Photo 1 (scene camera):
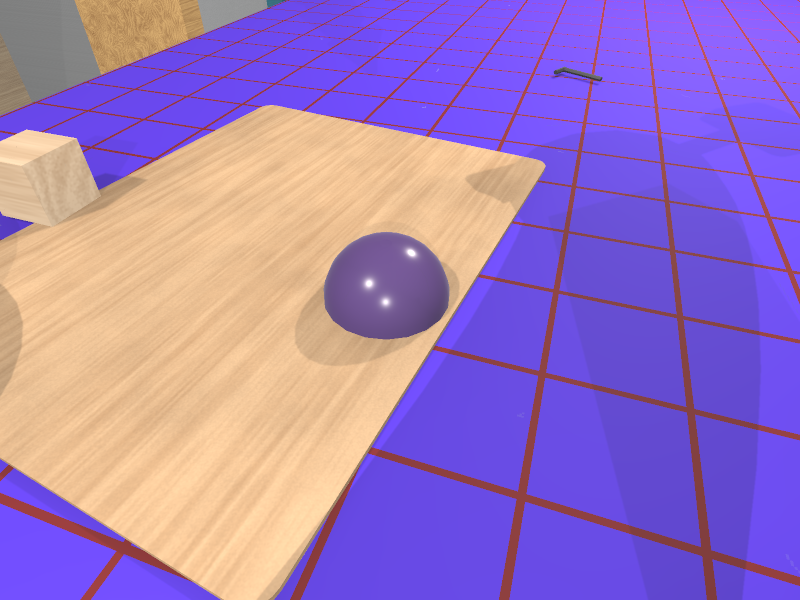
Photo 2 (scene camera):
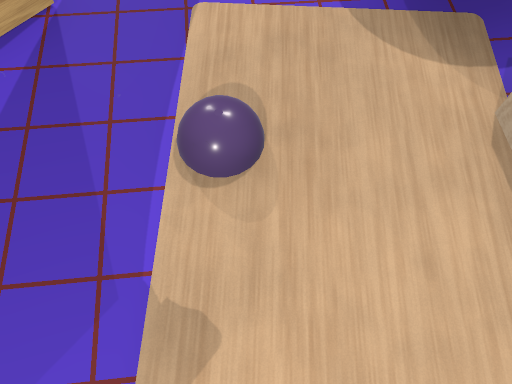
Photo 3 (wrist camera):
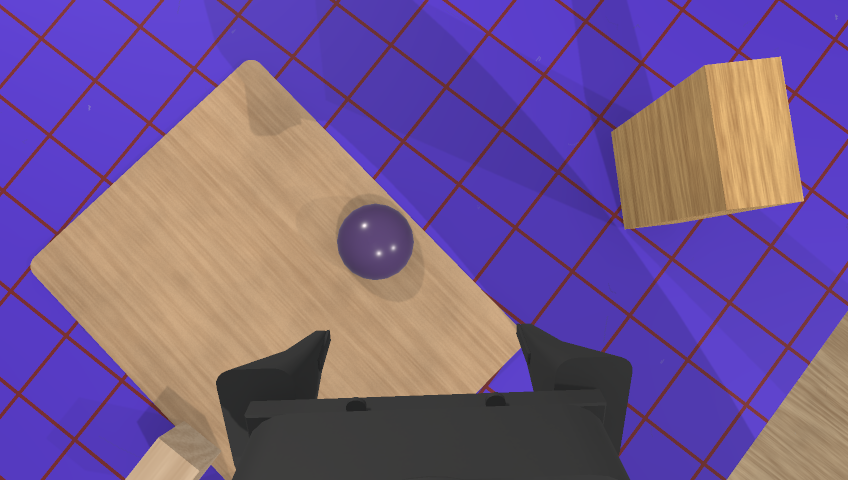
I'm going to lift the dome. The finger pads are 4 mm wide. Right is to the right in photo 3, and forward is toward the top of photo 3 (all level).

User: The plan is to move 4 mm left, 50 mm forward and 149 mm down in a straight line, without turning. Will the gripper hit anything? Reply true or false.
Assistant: true
